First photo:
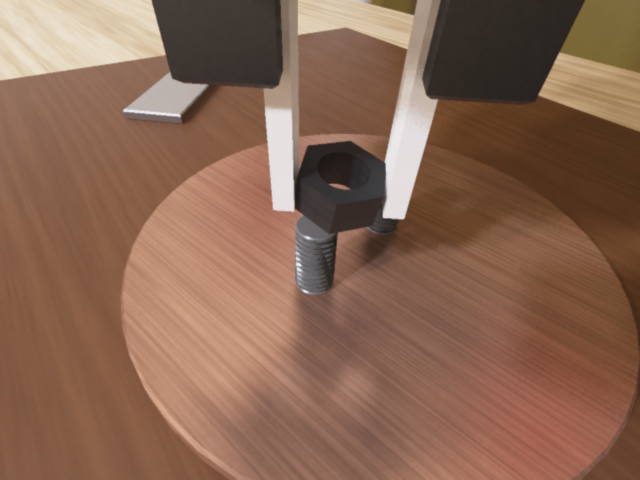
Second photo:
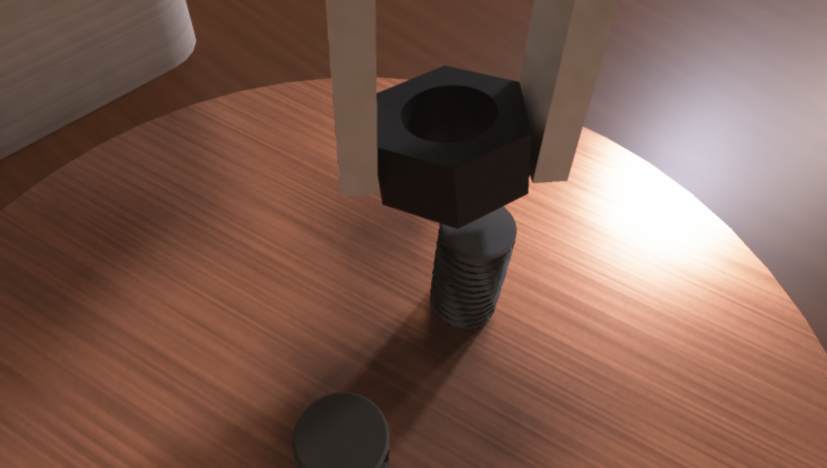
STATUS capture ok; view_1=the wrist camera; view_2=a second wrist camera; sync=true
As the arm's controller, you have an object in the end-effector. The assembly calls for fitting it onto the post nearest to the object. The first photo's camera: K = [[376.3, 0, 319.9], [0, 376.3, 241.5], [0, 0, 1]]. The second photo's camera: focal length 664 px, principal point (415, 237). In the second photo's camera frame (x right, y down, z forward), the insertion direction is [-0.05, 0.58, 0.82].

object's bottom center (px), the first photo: (336, 201)
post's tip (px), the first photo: (317, 225)
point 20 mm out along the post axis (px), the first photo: (321, 142)
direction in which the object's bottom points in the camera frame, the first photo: [-0.14, 0.60, 0.78]
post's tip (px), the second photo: (478, 225)
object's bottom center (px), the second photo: (452, 173)
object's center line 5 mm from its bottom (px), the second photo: (450, 139)
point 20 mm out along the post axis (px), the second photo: (503, 106)
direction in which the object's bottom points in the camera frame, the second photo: [0.08, 0.69, 0.72]
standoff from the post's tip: 8.1 mm
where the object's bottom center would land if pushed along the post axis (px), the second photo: (446, 216)
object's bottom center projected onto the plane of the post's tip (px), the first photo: (333, 231)

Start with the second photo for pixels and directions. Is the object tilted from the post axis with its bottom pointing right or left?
right

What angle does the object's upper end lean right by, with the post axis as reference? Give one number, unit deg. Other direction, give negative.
-9

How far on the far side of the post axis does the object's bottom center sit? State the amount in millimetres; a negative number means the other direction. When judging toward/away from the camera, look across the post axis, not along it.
+0.5

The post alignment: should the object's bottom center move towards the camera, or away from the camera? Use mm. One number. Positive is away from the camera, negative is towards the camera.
-0.5

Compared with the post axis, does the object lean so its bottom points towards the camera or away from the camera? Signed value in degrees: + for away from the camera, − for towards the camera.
-7

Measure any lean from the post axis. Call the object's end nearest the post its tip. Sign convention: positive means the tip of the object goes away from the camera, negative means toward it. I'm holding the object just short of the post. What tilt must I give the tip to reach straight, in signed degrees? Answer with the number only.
7

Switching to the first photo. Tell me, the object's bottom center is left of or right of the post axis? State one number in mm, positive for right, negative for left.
+3.7

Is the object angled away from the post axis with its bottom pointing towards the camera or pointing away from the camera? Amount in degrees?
10° away

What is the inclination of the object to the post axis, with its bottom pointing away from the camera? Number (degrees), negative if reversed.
+10
